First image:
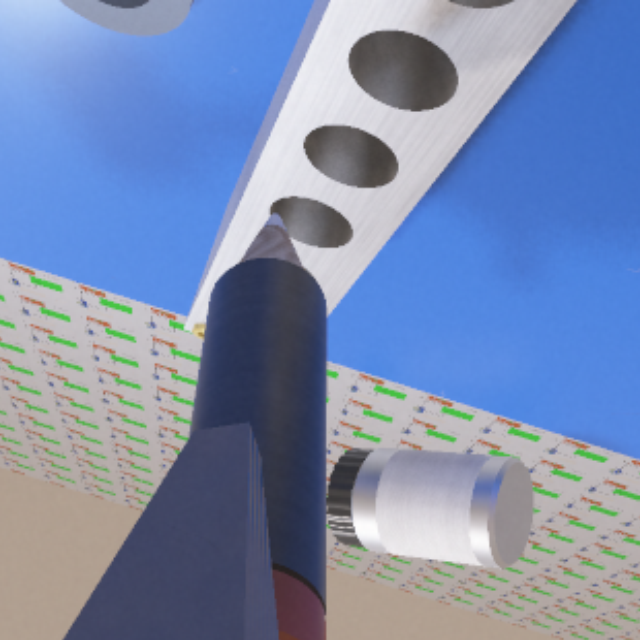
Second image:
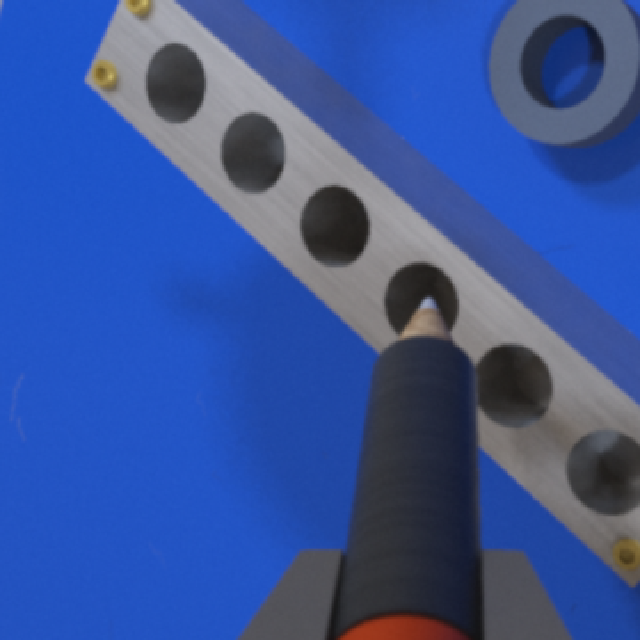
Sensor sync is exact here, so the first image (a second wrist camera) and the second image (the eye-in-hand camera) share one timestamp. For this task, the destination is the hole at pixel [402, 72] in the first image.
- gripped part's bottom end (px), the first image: [275, 218]
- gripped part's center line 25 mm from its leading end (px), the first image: [268, 298]
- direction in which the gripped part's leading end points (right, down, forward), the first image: [0.00, -0.69, 0.72]
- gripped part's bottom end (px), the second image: [429, 302]
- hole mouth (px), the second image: [512, 386]
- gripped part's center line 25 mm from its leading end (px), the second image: [424, 371]
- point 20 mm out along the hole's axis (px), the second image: [475, 403]
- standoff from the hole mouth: 0.0232 m
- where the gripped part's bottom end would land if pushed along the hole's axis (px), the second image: [476, 292]
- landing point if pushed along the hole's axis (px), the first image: [311, 108]
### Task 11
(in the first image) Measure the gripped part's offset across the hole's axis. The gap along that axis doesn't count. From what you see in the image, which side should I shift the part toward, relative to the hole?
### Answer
The right
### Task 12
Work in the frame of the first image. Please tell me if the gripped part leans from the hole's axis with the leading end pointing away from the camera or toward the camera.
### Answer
away
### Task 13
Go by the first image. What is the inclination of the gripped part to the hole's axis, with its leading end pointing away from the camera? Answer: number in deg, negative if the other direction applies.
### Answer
32
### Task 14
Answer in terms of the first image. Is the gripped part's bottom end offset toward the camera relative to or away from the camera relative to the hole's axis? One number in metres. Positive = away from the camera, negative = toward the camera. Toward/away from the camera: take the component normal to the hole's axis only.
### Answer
0.0175
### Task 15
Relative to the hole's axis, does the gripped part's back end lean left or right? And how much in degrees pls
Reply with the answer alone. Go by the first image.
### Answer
8 degrees right
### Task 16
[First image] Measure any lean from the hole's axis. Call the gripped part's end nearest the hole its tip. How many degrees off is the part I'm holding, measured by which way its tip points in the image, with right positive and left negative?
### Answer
-8°
